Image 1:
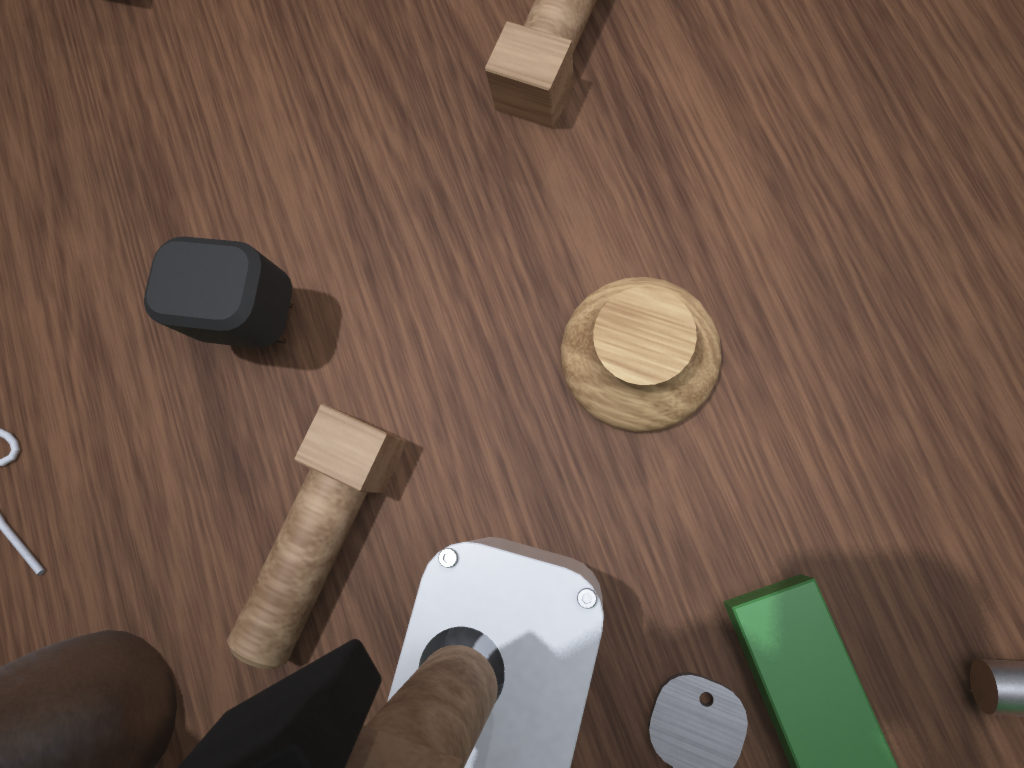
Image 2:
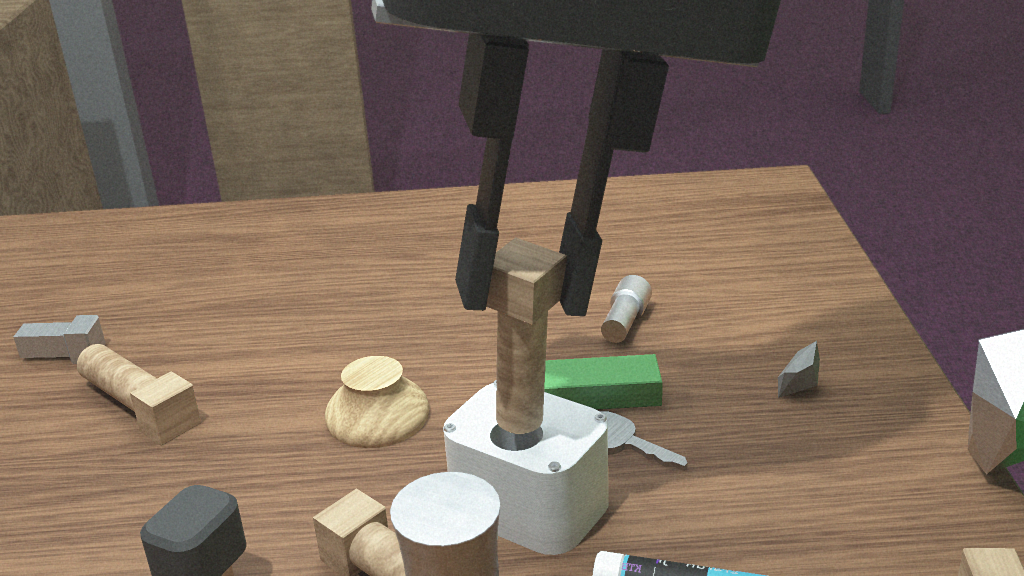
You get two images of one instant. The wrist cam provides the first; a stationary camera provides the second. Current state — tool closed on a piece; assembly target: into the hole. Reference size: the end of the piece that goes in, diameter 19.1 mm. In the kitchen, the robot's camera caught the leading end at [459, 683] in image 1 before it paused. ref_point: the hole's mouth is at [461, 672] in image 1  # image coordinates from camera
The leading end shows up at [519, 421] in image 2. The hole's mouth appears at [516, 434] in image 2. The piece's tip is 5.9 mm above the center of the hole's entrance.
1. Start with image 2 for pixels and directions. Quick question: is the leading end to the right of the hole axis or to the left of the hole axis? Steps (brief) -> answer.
Leading end at [519, 421], hole at [516, 434]
Gap along the axis ≈ 5.9 mm
Pushed straight in, it lands at [520, 433]
Its miss has a component of 3.6 px to the right
Scale that way ≈ 2.46 px/mm
Offset = 3.6 / 2.46 = 1.5 mm
Answer: right
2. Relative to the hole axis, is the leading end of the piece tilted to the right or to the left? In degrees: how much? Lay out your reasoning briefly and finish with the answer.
Leading end at [519, 421]
50 mm back along its center line: [522, 320]
If it were straight, that would be at [512, 316]
The difference has a component of 9.2 px to the right
At about 2.62 px/mm, that's 9.2 / 2.62 = 3.5 mm
Its back end leans asin(3.5 / 50) = 4° that way, so its leading end points to the left
Answer: 4 degrees left
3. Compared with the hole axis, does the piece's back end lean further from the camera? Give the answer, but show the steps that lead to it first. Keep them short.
Leading end at [519, 421]
50 mm back along its center line: [522, 320]
If it were straight, that would be at [512, 316]
The difference has a component of 3.9 px nearer to the camera
At about 1.37 px/mm, that's 3.9 / 1.37 = 2.8 mm
Its back end leans asin(2.8 / 50) = 3° that way, so its leading end points further from the camera
Answer: no
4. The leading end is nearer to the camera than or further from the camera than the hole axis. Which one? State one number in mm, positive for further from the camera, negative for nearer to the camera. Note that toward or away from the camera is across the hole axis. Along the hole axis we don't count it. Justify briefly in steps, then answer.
Image 2: leading end at [519, 421], hole at [516, 434]
Image 1: leading end at [459, 683], hole at [461, 672]
Let g be the gap along the axis, d the offset away from image 2's camera, and s the offset to the right in image 2
s ≈ 1.4 mm
In image 2 it looks 4.8 mm out along the axis: 0.8 g + 0.61 d = 4.8
In image 1 it looks 2.1 mm out along the axis: 0.28 g - 0.85 d + 0.45 s = 2.1
Solving: g = 5.8 mm, d = 0.2 mm
Answer: 0.2
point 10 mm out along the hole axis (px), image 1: [453, 682]
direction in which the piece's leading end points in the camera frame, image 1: [0.15, 0.10, 0.98]
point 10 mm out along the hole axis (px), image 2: [515, 414]
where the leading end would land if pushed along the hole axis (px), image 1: [464, 678]
